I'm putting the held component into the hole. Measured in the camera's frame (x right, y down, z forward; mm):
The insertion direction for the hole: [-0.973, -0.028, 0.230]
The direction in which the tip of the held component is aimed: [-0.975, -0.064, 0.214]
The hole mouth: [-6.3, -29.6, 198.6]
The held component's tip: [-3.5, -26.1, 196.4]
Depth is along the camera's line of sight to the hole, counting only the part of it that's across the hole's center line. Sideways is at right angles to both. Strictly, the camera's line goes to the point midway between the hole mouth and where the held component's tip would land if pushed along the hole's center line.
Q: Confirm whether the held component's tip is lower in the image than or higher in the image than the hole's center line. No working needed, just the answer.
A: Lower

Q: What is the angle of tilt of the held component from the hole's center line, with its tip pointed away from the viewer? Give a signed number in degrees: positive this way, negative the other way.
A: -1

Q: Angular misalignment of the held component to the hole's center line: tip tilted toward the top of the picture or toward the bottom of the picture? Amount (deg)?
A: Up, 2°

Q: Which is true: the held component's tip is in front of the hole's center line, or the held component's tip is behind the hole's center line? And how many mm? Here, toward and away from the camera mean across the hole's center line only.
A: In front, 1.9 mm
